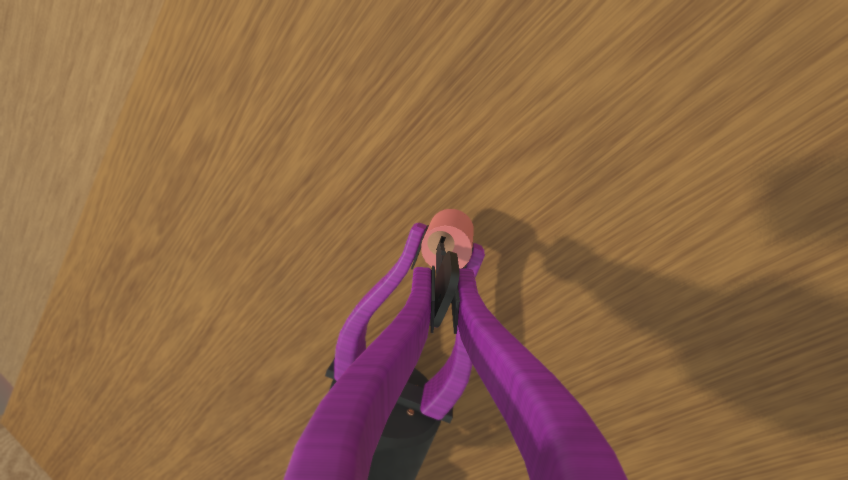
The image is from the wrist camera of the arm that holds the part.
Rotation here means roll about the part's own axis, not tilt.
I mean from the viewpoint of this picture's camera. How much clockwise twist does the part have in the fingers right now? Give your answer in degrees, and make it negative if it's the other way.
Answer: 17

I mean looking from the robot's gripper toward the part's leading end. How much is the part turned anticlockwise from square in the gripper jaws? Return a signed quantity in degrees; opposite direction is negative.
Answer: -17

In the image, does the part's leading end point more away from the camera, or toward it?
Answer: away

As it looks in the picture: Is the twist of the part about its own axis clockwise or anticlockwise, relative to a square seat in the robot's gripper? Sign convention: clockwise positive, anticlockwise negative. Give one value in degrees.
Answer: 17

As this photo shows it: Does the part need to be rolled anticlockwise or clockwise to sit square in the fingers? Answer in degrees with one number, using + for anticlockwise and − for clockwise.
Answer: 17
